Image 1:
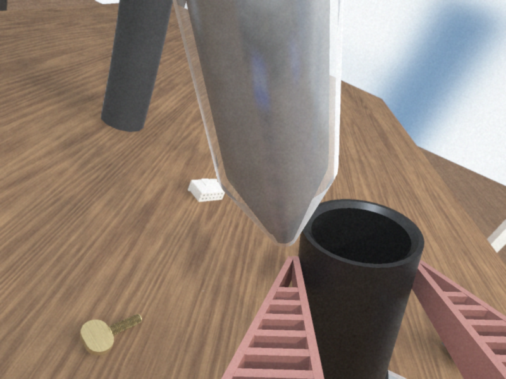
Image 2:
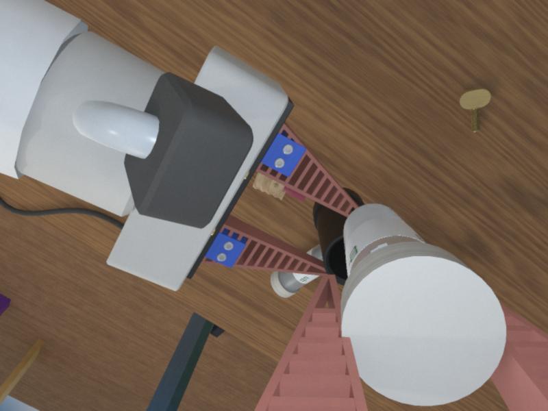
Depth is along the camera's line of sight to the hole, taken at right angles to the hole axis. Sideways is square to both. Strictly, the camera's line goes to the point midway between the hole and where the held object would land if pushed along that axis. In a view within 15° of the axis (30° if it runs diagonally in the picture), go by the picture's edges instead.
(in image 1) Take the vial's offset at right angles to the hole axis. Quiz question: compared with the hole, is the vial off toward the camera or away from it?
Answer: Toward it
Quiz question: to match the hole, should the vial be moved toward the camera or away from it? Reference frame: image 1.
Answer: Away from it
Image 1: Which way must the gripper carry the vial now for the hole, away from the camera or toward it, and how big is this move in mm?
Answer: Away from the camera, 11 mm.
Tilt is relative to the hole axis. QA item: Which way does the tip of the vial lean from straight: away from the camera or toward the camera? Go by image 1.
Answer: The tip leans 14° away from the camera.
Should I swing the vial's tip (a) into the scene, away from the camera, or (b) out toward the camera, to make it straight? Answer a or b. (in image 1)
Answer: b
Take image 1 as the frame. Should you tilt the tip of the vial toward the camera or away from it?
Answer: toward
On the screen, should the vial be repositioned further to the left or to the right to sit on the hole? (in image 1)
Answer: It should be repositioned further to the right.
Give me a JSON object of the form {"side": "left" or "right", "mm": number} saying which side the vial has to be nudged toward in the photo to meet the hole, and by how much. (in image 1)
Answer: {"side": "right", "mm": 20}
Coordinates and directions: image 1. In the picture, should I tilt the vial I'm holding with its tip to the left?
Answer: Yes
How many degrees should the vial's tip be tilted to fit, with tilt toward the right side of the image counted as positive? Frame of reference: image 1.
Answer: -5°
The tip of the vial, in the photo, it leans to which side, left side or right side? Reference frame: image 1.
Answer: right
